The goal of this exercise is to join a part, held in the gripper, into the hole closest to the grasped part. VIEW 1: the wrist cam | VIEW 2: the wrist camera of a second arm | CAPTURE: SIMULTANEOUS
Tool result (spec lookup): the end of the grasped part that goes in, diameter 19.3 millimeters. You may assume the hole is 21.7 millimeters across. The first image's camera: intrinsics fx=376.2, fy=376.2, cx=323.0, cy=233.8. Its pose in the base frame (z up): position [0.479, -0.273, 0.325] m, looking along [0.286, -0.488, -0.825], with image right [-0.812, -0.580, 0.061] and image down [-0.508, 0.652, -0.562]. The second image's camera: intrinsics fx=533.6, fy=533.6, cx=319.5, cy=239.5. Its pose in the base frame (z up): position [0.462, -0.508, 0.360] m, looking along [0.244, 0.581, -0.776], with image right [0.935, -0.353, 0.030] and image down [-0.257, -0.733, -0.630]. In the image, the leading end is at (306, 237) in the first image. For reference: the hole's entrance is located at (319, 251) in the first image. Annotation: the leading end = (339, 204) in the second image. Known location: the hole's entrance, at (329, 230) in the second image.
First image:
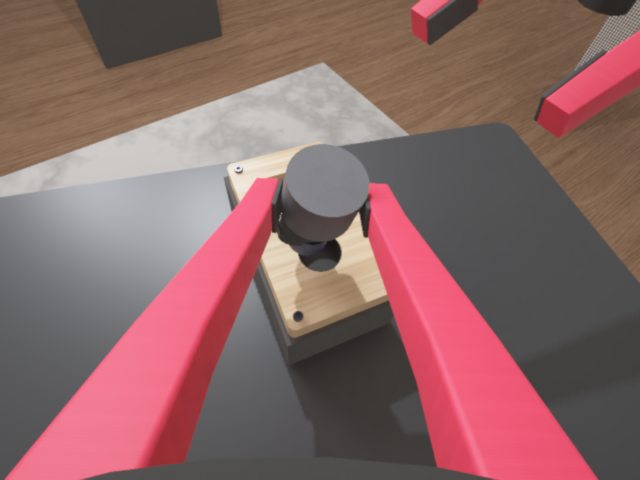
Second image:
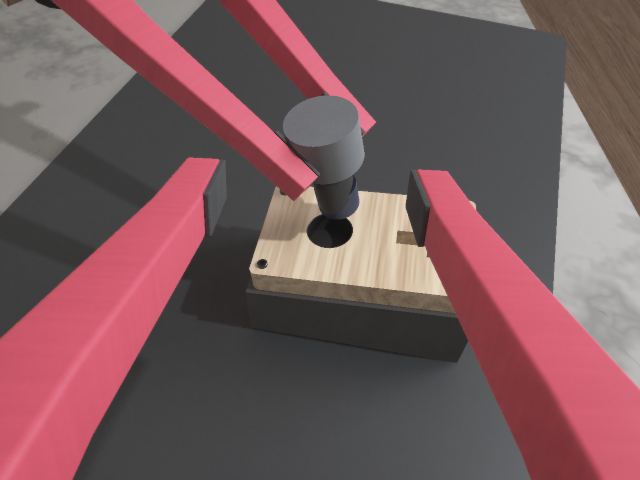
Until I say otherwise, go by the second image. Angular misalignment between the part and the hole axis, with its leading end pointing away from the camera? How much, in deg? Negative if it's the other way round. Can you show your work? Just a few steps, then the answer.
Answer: Leading end at (339, 204)
50 mm back along its center line: (320, 121)
If it were straight, that would be at (336, 117)
The difference has a component of 2.8 px towards the camera
At about 1.57 px/mm, that's 2.8 / 1.57 = 1.8 mm
Its rear end leans asin(1.8 / 50) = 2° that way, so its leading end points away from the camera
Final answer: +2
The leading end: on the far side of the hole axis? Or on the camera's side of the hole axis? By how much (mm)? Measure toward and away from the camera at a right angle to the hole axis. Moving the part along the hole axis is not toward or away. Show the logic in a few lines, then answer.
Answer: The second image: leading end at (339, 204), hole at (329, 230)
The first image: leading end at (306, 237), hole at (319, 251)
Let g be the gap along the axis, d the offset away from the second image's camera, and s the offset to the right in the second image
s ≈ 5.1 mm
In the second image it looks 11.7 mm out along the axis: 0.66 g + 0.76 d - 0.01 s = 11.7
In the first image it looks 5.2 mm out along the axis: 0.47 g - 0.61 d + 0.64 s = 5.2
Solving: g = 11.4 mm, d = 5.6 mm
Final answer: far side, 5.6 mm
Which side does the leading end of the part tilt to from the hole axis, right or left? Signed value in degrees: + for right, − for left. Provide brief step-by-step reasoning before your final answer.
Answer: Leading end at (339, 204)
50 mm back along its center line: (320, 121)
If it were straight, that would be at (336, 117)
The difference has a component of 16.1 px left
At about 2.53 px/mm, that's 16.1 / 2.53 = 6.4 mm
Its rear end leans asin(6.4 / 50) = 7° that way, so its leading end points right
Final answer: +7
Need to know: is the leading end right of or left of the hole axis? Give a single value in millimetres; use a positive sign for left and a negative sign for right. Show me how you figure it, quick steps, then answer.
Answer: Leading end at (339, 204), hole at (329, 230)
Gap along the axis ≈ 11.5 mm
Pushed straight in, it lands at (339, 220)
Its miss has a component of 10.5 px right
Scale that way ≈ 2.08 px/mm
Offset = 10.5 / 2.08 = 5.0 mm
Final answer: -5.0
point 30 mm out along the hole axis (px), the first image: (325, 219)
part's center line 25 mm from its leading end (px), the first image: (315, 213)
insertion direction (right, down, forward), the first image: [-0.09, 0.50, 0.86]
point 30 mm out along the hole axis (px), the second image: (327, 184)
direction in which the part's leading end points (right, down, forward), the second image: [0.18, 0.60, 0.78]
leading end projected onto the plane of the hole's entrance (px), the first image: (305, 248)
